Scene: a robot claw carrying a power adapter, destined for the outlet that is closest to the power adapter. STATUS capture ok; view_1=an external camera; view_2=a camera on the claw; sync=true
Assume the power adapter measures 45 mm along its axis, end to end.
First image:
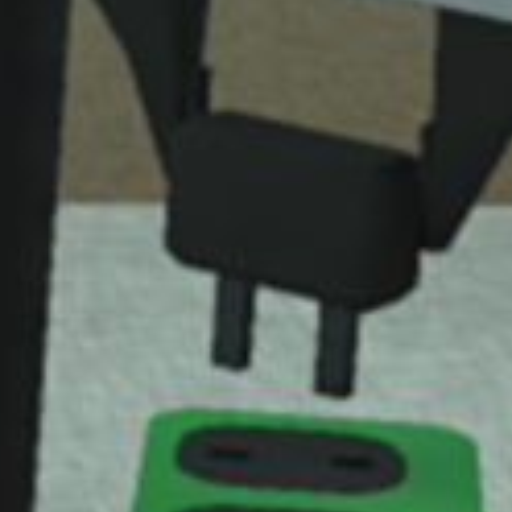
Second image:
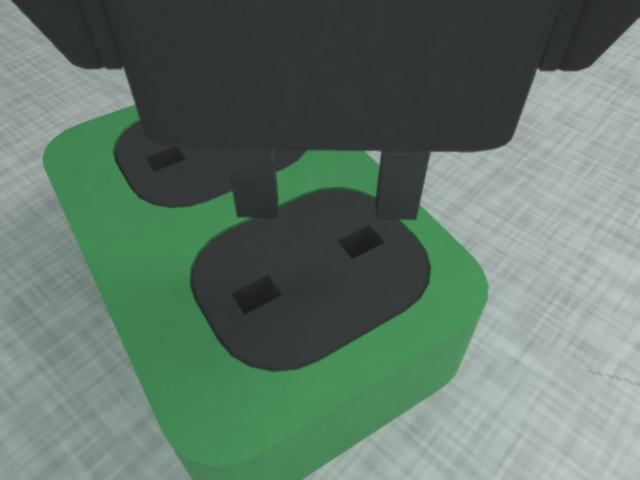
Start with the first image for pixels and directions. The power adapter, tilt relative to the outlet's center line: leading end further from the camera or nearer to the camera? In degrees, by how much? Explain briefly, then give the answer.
If it were straight, the power adapter would be seen about 71° from end-on
It's seen about 72° from end-on
Its upper end leans 72 - 71 = 1° further from the camera, so its leading end points nearer to the camera
Final answer: 1° nearer
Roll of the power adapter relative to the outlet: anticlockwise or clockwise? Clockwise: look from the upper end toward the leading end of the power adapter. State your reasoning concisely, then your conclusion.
Across its leading end, its midline runs from (216, 363) to (348, 400)
Matched to the outlet, that would run from (201, 376) to (361, 387)
So it's rolled about 33° clockwise
Final answer: Clockwise
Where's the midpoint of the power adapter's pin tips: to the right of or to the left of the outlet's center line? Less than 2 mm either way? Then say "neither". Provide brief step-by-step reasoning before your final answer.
Leading end at (281, 381), outlet at (291, 458)
Gap along the axis ≈ 13.9 mm
Pushed straight in, it lands at (275, 455)
Its miss has a component of 15.6 px to the left
Scale that way ≈ 5.64 px/mm
Offset = 15.6 / 5.64 = 2.8 mm
Final answer: Left
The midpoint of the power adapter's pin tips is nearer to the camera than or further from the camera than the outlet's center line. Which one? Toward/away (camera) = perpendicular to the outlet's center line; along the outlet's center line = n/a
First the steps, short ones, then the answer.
The first image: leading end at (281, 381), outlet at (291, 458)
The second image: leading end at (326, 211), outlet at (310, 267)
Let g be the gap along the axis, d the offset away from the first image's camera, and s the offset to the right in the first image
s ≈ -2.8 mm
In the first image it looks 13.4 mm out along the axis: 0.94 g + 0.34 d = 13.4
In the second image it looks 8.8 mm out along the axis: 0.6 g - 0.69 d - 0.4 s = 8.8
Solving: g = 13.9 mm, d = 1.0 mm
Final answer: Further
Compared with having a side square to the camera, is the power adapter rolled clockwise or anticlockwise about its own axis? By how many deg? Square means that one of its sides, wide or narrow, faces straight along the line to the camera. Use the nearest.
33° clockwise
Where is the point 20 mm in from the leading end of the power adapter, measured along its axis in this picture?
(289, 273)
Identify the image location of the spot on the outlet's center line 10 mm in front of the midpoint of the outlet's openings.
(295, 405)
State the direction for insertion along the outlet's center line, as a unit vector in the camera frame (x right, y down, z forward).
[-0.10, 0.96, 0.27]
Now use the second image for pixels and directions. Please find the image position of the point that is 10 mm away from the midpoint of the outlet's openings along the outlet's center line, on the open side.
(309, 230)
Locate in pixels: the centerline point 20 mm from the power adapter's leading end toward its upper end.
(328, 109)
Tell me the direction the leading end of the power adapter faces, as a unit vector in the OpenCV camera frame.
[0.00, 0.63, 0.78]
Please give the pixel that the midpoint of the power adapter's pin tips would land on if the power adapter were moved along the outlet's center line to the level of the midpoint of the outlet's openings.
(326, 263)
